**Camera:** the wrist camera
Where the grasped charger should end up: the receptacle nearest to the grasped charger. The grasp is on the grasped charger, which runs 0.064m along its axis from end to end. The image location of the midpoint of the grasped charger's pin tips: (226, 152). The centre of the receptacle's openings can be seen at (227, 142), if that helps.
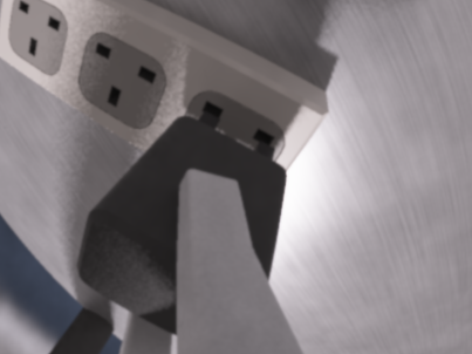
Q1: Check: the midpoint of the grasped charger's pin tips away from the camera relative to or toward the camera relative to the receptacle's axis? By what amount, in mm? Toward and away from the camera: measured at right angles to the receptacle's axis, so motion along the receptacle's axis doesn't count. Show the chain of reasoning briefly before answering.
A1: Tip at (226, 152), receptacle at (227, 142)
Gap along the axis ≈ 7.7 mm
Pushed straight in, it lands at (231, 142)
Its miss has a component of 1.6 px toward the camera
Scale that way ≈ 2.17 px/mm
Offset = 1.6 / 2.17 = 0.7 mm
=> Toward, 0.7 mm
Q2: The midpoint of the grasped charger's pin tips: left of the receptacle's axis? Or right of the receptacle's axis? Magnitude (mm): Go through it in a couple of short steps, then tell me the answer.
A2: Tip at (226, 152), receptacle at (227, 142)
Gap along the axis ≈ 7.7 mm
Pushed straight in, it lands at (231, 142)
Its miss has a component of 3.7 px right
Scale that way ≈ 2.55 px/mm
Offset = 3.7 / 2.55 = 1.5 mm
=> Right, 1.5 mm
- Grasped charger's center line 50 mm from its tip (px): (176, 253)
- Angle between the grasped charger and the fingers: 21°
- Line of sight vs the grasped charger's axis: 34°
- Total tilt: 0°
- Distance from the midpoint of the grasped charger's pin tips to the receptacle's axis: 1.6 mm
